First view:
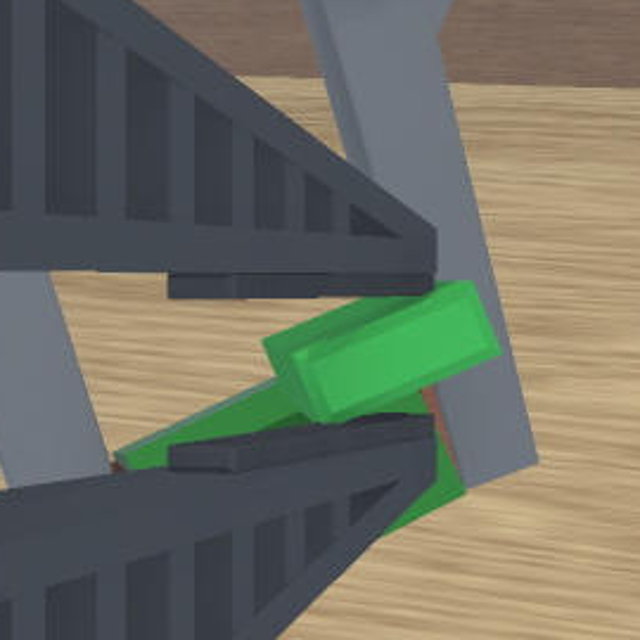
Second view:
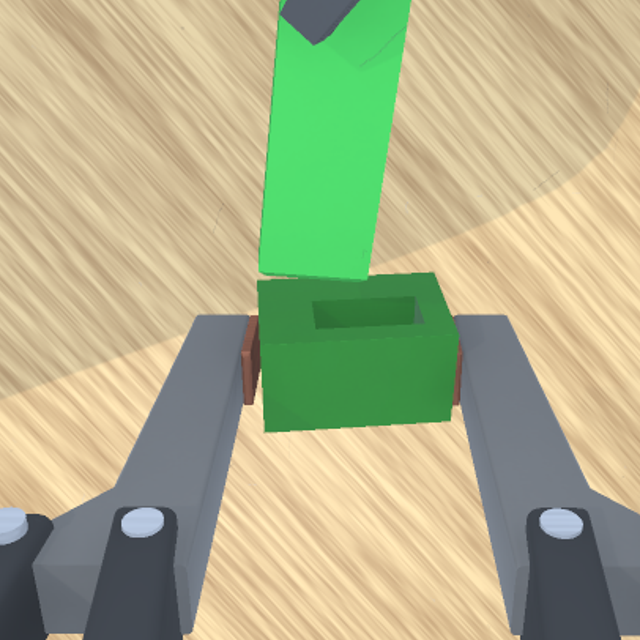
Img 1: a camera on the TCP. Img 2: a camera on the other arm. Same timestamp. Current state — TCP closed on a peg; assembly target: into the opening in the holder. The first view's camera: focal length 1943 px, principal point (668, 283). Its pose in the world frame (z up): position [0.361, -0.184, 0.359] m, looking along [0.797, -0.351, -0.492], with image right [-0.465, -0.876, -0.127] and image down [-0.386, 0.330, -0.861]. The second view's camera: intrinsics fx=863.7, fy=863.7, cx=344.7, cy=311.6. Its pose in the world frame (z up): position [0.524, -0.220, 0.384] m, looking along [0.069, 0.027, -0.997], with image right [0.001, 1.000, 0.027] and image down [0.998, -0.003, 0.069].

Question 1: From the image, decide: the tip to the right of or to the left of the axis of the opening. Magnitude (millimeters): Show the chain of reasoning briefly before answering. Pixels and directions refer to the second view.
Tip at (311, 271), opening at (367, 312)
Gap along the axis ≈ 13.3 mm
Pushed straight in, it lands at (312, 349)
Its miss has a component of 54.5 px to the left
Scale that way ≈ 6.52 px/mm
Offset = 54.5 / 6.52 = 8.4 mm
So: left, 8.4 mm

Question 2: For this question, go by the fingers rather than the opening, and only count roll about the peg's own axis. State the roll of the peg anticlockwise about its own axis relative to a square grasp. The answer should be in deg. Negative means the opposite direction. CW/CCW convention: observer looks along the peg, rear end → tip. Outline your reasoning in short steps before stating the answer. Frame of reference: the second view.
Across its tip, its midline runs from (265, 268) to (357, 275)
Square in the fingers, that would run from (268, 260) to (355, 283)
So it's rolled about 23° anticlockwise
So: +23

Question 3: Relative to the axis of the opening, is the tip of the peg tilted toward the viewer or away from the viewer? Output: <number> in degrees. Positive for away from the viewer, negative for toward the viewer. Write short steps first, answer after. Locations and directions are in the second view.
If it were straight, the peg would be seen about 60° from end-on
It's seen about 62° from end-on
Its rear end leans 62 - 60 = 2° away from the viewer, so its tip points toward the viewer
So: -2

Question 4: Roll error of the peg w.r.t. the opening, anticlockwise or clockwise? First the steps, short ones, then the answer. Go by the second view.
Across its tip, its midline runs from (265, 268) to (357, 275)
Matched to the opening, that would run from (265, 269) to (357, 274)
So it's rolled about 2° clockwise
So: clockwise

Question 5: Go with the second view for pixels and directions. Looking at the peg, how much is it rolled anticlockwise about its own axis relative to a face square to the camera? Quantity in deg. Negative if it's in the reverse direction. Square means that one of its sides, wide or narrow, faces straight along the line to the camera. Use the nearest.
+6

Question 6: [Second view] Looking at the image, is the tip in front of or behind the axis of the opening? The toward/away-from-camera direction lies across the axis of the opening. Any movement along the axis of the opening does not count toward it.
in front

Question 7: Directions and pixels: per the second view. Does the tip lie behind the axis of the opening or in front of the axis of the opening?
in front

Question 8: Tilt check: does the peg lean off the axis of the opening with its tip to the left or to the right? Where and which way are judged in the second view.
left

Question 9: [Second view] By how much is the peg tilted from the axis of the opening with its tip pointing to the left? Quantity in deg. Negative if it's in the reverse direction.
+6
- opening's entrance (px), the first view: (275, 465)
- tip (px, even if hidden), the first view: (343, 338)
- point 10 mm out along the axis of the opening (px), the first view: (291, 468)
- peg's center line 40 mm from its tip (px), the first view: (391, 352)
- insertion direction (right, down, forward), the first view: [-0.35, 0.07, 0.93]
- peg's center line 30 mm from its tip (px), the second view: (337, 56)
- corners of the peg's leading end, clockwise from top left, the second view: (265, 261), (355, 268), (358, 282), (265, 275)
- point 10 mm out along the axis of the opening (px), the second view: (368, 256)
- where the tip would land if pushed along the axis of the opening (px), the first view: (319, 343)
